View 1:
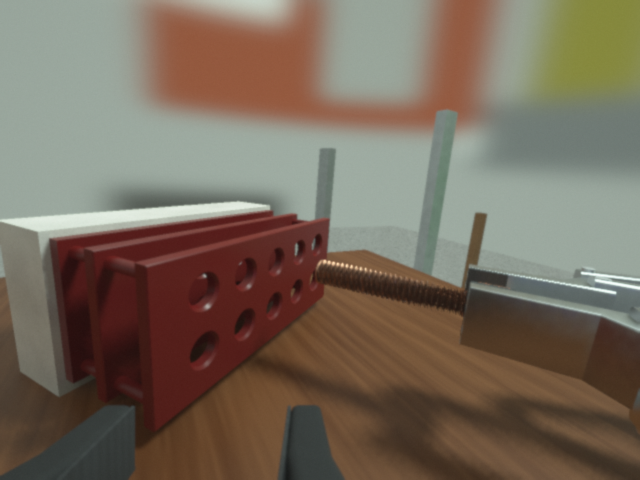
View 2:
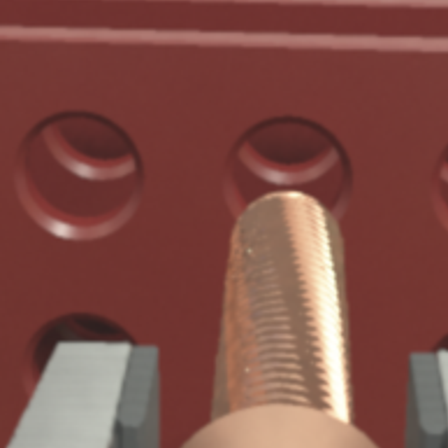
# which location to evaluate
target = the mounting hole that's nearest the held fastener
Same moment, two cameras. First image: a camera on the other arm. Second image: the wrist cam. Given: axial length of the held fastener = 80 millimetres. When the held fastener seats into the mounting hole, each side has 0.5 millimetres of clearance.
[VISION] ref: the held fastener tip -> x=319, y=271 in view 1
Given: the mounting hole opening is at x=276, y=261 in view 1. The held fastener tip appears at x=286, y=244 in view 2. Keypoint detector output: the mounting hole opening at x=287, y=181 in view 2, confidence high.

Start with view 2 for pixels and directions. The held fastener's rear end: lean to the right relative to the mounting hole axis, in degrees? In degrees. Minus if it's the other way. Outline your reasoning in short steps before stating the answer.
Leading end at x=286, y=244
50 mm back along its center line: x=282, y=428
If it were straight, that would be at x=282, y=428
The difference has a component of 0.0 px to the left
At about 12.11 px/mm, that's 0.0 / 12.11 = 0.0 mm
Its rear end leans asin(0.0 / 50) = 0° that way
So: 0

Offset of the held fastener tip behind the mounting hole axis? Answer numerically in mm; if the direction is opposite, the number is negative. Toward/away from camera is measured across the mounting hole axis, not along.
0.0
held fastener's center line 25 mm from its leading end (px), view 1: x=369, y=282
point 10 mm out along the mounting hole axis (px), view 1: x=293, y=265
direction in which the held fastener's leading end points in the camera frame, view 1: [-0.90, -0.16, 0.40]
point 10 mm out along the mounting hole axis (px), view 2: x=287, y=205
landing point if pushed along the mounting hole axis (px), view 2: x=287, y=181
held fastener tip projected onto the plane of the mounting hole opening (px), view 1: x=276, y=261

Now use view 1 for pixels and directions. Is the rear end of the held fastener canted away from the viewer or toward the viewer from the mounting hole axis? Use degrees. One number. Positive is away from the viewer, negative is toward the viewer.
0
